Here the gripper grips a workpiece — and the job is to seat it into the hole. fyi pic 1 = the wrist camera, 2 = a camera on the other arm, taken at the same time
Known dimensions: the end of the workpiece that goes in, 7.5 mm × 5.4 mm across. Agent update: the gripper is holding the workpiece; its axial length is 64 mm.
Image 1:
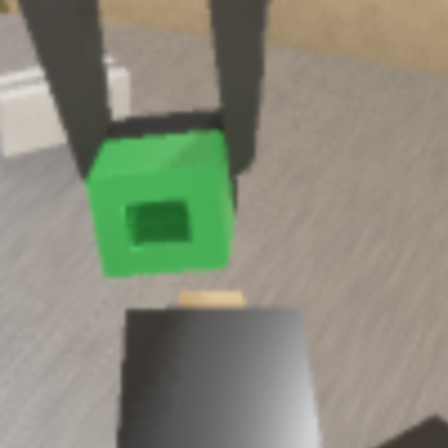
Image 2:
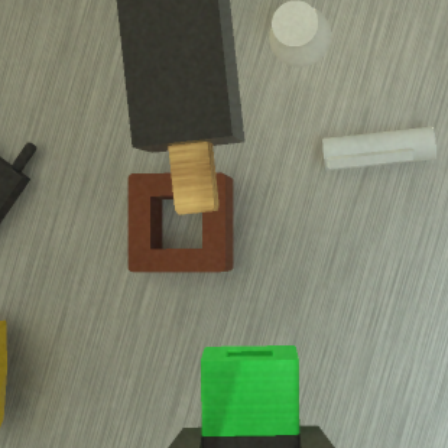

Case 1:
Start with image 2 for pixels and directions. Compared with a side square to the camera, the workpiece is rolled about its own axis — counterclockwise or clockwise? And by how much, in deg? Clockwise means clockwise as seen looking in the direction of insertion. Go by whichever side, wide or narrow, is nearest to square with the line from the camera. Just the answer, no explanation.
Clockwise, 11°

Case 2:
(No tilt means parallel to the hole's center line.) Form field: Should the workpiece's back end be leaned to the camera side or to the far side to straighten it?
The back end should be leaned 2° to the camera side.

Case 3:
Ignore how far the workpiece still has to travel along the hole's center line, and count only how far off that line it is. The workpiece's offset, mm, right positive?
-9.4 mm

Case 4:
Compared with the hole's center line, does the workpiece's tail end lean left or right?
Left

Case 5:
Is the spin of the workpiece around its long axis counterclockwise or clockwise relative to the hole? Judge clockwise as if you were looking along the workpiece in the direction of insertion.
Clockwise
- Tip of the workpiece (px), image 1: (210, 307)
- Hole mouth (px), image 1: (158, 223)
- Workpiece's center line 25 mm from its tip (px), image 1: (215, 433)
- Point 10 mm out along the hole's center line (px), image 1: (149, 255)
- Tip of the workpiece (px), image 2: (197, 212)
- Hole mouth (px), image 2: (249, 353)
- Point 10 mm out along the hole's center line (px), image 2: (249, 300)
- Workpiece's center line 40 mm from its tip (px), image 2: (175, 0)
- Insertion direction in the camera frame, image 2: [0.01, 1.00, 0.05]
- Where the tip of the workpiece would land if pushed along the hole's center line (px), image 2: (200, 354)
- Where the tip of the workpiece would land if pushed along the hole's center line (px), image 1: (225, 213)

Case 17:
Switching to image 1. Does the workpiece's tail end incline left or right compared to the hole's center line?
Right
